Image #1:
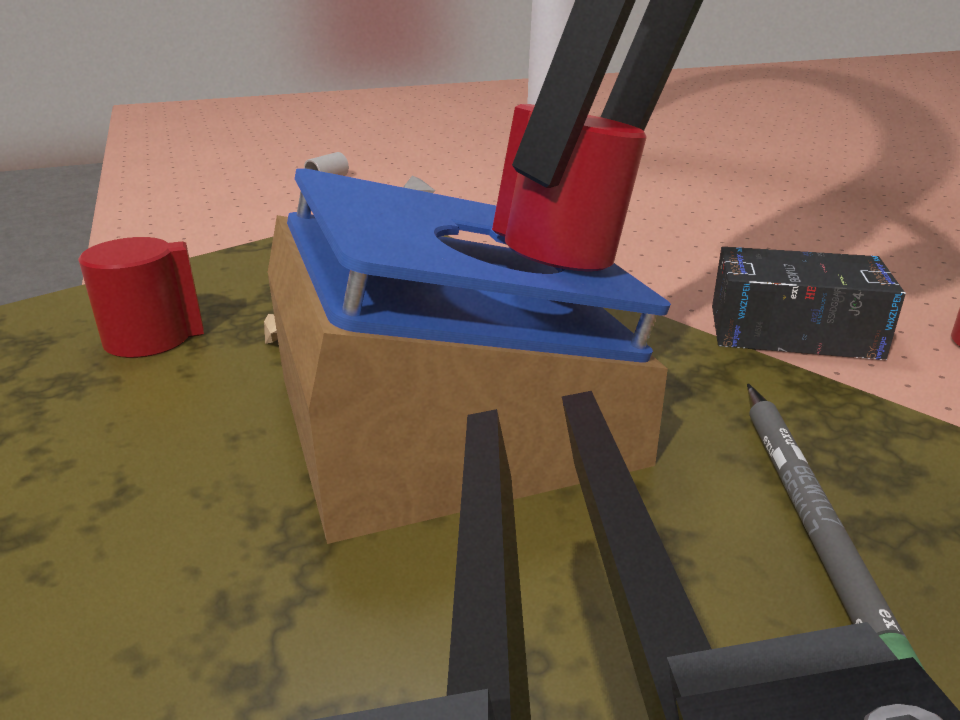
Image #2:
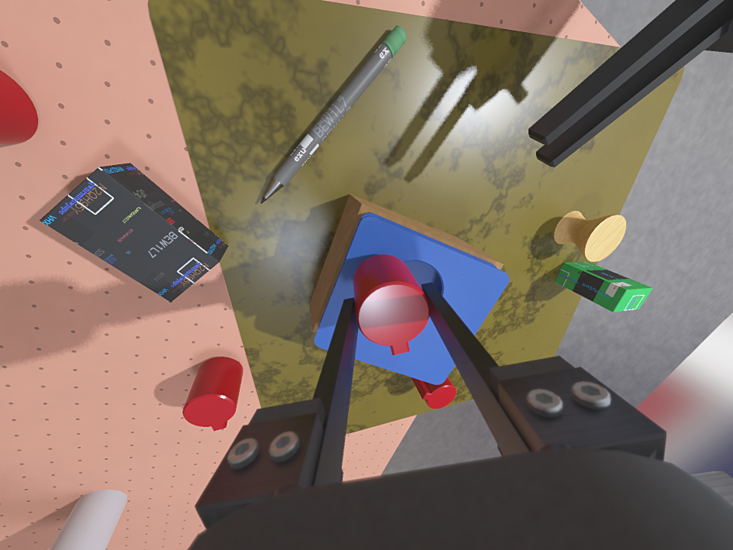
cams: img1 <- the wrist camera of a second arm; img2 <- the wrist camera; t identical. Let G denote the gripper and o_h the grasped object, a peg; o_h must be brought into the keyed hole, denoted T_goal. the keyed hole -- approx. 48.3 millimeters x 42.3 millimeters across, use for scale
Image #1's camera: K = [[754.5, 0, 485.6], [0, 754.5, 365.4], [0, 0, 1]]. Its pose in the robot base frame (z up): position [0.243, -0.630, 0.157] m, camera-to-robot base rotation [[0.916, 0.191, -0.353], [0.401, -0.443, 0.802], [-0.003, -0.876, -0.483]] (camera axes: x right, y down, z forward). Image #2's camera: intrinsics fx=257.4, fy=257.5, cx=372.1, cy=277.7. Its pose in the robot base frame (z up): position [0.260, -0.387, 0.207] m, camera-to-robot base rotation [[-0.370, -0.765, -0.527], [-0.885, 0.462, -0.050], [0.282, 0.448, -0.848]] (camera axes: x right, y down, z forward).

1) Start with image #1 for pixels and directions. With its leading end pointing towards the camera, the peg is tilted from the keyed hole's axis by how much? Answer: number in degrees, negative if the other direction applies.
-2

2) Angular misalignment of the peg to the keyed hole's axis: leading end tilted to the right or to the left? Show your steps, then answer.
Leading end at (558, 252)
30 mm back along its center line: (578, 163)
If it were straight, that would be at (586, 164)
The difference has a component of 7.6 px to the left
At about 3.12 px/mm, that's 7.6 / 3.12 = 2.4 mm
Its back end leans asin(2.4 / 30) = 5° that way, so its leading end points to the right
=> right

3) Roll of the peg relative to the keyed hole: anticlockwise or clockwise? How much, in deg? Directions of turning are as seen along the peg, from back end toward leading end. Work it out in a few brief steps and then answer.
Across its leading end, its midline runs from (508, 235) to (612, 272)
Matched to the keyed hole, that would run from (534, 234) to (586, 274)
So it's rolled about 34° anticlockwise
=> anticlockwise, 34°

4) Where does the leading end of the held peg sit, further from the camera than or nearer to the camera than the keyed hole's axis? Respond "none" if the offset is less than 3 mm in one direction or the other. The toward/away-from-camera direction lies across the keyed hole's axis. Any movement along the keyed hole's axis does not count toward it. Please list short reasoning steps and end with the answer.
Image #1: leading end at (558, 252), keyed hole at (500, 248)
Image #2: leading end at (381, 281), keyed hole at (410, 291)
Let g be the gap along the axis, d the offset away from image #1's camera, and s the offset to the right in image #1
s ≈ 18.9 mm
In image #1 it looks 3.8 mm out along the axis: 0.97 g + 0.23 d - 0.01 s = 3.8
In image #2 it looks -15.1 mm across the axis (right is positive): -0.96 d - 0.29 s = -15.1
Solving: g = 1.7 mm, d = 10.0 mm
=> further

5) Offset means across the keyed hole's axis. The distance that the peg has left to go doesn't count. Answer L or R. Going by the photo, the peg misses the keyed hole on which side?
R

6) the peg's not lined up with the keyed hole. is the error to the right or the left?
to the right
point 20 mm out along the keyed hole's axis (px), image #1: (517, 188)
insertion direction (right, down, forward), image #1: [-0.26, 0.89, 0.38]
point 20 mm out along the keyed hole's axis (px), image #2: (416, 305)
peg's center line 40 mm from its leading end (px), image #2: (392, 313)
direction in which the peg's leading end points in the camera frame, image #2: [-0.11, -0.40, 0.91]
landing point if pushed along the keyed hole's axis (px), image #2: (381, 280)
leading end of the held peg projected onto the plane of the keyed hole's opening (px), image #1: (557, 257)

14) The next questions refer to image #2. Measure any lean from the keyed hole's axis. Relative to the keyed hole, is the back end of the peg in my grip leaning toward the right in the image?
Yes
